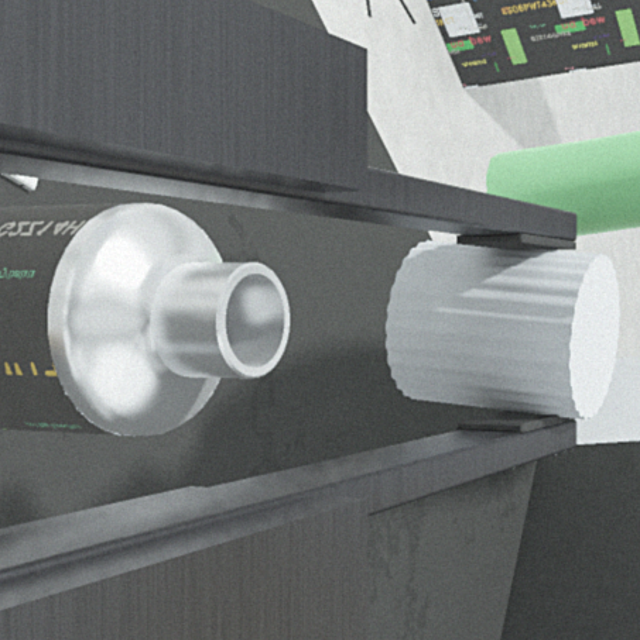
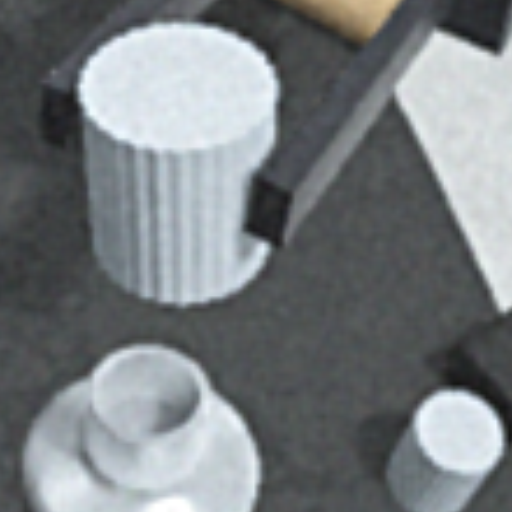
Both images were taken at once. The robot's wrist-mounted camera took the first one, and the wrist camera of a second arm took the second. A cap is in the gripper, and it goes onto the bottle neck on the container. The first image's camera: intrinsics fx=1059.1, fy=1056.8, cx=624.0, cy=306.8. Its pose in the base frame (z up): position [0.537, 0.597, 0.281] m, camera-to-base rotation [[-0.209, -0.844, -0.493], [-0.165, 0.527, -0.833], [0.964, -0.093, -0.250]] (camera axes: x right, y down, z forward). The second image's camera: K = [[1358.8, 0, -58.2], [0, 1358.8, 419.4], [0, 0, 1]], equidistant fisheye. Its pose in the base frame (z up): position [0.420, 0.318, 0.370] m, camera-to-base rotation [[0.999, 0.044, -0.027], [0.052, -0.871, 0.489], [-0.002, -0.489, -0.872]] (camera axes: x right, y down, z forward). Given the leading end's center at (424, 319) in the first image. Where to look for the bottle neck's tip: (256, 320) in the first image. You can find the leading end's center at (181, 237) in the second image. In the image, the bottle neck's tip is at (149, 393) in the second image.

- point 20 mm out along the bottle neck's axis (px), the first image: (348, 321)
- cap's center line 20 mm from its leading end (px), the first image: (530, 330)
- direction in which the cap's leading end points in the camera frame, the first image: [-0.96, -0.09, 0.26]
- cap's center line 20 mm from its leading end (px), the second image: (179, 144)
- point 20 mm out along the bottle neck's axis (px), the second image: (157, 323)
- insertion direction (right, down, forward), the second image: [0.06, 0.57, 0.82]
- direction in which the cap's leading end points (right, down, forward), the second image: [0.14, 0.58, 0.80]
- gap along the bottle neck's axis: 37.7 mm
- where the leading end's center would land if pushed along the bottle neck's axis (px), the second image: (163, 378)
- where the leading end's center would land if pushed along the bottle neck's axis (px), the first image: (242, 318)
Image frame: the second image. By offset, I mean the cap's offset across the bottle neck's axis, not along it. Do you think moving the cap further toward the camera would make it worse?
No
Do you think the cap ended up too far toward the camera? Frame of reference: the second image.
No
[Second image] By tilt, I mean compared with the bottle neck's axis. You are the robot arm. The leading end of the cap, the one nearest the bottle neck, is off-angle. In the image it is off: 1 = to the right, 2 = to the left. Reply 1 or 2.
1
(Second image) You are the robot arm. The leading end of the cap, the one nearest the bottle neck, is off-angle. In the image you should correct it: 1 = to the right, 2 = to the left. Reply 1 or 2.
2
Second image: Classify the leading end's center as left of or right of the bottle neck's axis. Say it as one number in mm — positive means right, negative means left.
2.2
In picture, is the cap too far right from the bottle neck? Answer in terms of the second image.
Yes
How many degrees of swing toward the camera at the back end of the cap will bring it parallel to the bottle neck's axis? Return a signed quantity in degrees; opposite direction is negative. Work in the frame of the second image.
0
